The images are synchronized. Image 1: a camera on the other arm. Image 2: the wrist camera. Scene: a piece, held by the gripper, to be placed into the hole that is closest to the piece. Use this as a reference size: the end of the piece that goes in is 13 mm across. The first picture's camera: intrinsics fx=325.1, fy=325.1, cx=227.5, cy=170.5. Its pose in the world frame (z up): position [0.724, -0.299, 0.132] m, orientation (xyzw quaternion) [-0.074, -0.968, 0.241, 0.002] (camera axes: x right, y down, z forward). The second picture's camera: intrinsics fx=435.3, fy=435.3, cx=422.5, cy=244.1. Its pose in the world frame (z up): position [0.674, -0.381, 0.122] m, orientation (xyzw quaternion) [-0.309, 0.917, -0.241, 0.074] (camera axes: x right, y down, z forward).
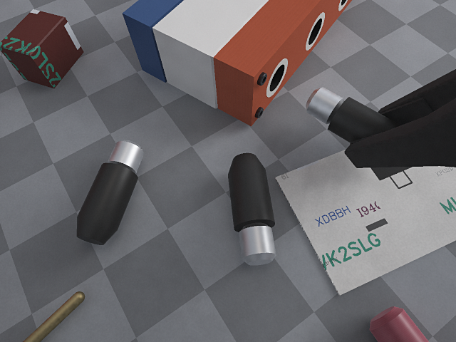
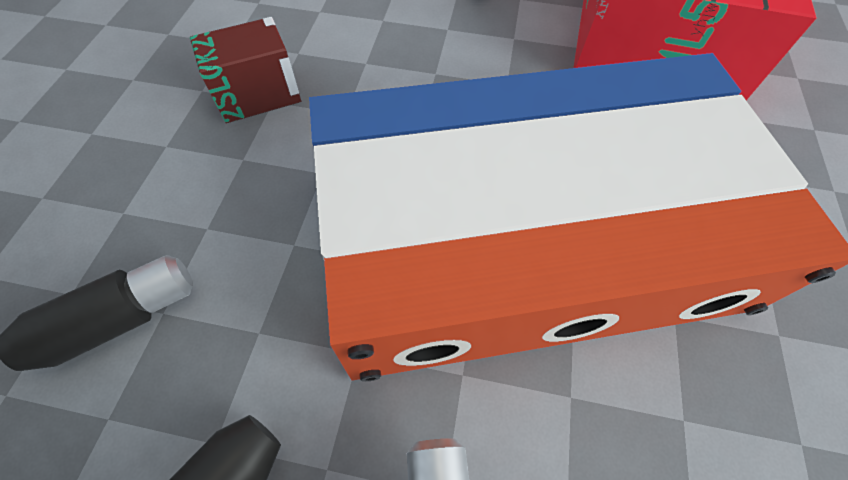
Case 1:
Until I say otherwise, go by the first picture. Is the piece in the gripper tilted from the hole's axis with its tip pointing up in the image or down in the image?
up
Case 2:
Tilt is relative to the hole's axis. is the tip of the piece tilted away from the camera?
yes
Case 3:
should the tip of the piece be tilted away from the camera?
no
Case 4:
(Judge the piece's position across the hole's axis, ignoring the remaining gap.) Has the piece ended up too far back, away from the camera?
No
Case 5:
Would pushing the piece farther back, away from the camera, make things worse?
No
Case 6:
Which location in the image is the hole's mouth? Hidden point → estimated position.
[277, 78]
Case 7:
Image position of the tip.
[311, 98]
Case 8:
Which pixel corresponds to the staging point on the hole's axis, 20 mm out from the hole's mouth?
[314, 96]
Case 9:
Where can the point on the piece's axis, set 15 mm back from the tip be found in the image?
[340, 114]
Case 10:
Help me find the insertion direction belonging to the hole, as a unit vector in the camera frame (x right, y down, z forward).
[-0.82, -0.49, 0.29]
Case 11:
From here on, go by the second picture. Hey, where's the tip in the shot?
[435, 441]
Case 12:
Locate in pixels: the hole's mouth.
[432, 353]
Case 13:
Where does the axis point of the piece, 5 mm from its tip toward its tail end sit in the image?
[437, 466]
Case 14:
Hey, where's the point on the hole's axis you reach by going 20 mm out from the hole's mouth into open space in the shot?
[448, 440]
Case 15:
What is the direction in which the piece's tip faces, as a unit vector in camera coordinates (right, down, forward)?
[-0.08, -0.87, 0.48]
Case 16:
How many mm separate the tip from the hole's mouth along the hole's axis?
19.7 mm
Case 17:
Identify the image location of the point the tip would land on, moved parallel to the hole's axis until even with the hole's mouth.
[420, 353]
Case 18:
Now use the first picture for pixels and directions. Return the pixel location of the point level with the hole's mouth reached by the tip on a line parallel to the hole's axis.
[274, 80]
